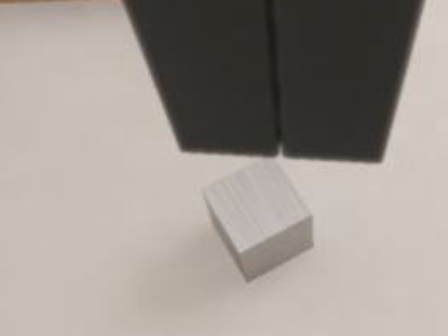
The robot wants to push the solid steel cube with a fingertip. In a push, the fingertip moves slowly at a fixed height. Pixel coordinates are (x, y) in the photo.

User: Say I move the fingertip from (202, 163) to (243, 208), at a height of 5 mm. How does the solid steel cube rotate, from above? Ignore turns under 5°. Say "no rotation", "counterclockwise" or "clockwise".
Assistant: no rotation
